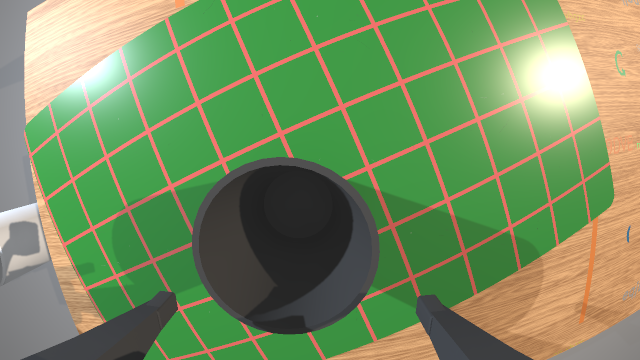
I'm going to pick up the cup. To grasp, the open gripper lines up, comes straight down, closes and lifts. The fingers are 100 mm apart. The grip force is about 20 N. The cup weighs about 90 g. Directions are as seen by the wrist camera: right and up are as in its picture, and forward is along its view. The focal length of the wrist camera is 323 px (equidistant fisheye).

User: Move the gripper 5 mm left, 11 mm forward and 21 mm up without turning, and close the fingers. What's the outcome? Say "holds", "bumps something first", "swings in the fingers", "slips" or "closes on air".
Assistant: closes on air
